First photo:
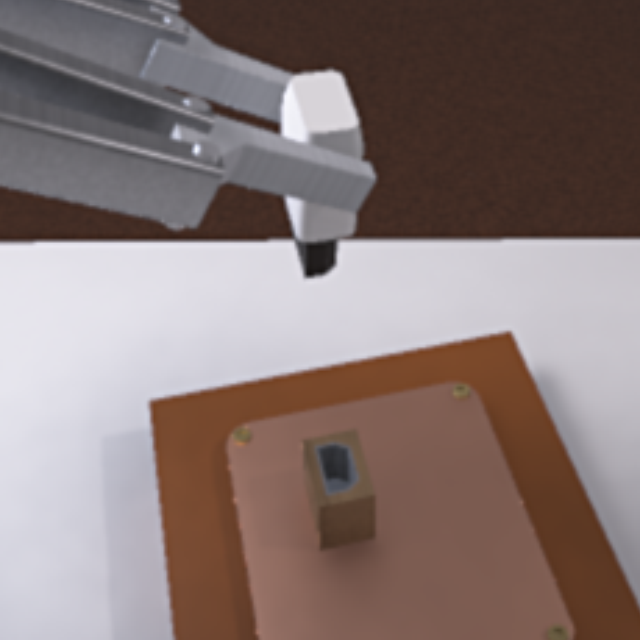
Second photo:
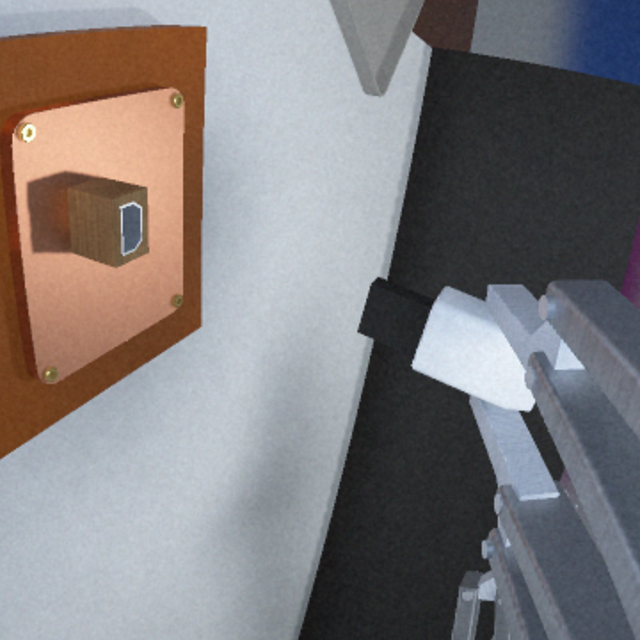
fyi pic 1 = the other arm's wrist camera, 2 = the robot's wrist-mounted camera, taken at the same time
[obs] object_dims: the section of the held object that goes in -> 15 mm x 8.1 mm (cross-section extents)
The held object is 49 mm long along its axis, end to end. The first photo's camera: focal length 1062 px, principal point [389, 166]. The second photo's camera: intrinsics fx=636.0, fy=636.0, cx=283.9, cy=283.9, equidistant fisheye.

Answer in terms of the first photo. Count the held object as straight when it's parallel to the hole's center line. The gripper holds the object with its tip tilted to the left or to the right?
The tip is tilted to the left.
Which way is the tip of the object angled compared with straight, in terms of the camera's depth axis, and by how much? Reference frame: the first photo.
Away from the camera, 8°
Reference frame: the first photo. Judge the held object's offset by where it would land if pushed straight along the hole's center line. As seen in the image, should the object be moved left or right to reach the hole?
Right
